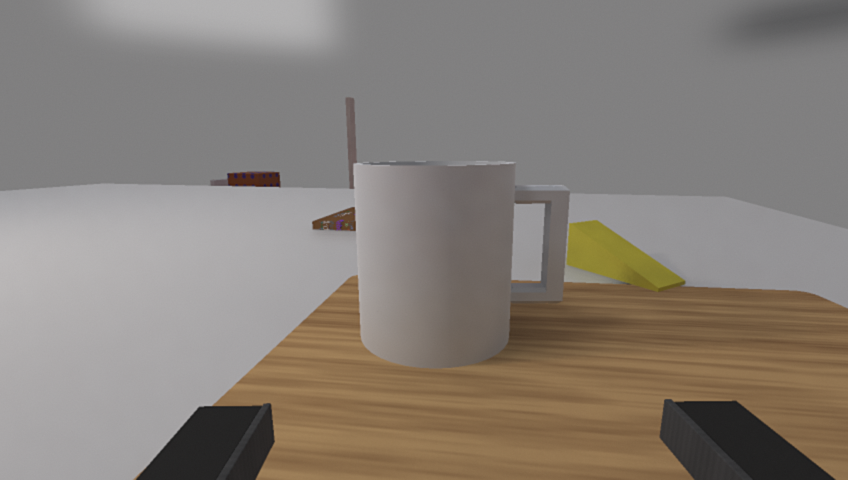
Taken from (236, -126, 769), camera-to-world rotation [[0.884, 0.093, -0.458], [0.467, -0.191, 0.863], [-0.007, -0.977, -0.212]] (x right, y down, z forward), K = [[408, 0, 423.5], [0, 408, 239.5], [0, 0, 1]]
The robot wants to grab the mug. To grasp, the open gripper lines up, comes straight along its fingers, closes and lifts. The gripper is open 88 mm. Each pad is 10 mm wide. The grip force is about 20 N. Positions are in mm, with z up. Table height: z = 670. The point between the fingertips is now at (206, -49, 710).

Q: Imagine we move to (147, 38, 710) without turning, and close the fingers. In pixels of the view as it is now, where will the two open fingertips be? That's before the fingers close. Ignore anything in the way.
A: (327, 278) and (512, 277)

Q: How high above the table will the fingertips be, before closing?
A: 40 mm

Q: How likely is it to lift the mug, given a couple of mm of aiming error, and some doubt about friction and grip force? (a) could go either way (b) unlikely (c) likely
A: b
